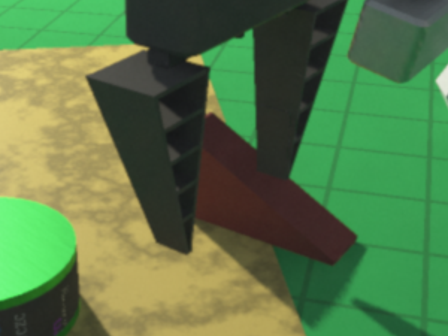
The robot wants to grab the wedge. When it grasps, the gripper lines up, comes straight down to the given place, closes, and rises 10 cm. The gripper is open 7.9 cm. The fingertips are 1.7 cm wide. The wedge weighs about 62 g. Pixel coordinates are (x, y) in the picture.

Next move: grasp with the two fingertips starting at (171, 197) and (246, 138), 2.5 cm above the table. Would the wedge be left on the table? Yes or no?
No
